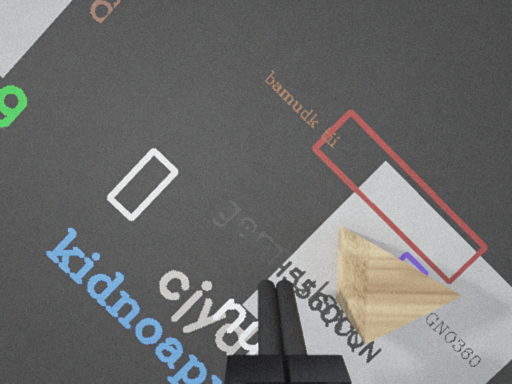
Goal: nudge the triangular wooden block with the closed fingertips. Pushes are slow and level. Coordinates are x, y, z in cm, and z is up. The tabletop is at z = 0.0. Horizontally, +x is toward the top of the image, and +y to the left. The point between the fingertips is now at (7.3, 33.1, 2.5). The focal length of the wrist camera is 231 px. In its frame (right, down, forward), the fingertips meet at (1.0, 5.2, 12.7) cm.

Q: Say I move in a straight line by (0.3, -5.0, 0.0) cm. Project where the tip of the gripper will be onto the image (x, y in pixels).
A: (365, 281)

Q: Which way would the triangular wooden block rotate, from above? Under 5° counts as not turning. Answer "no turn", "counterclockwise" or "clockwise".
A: no turn
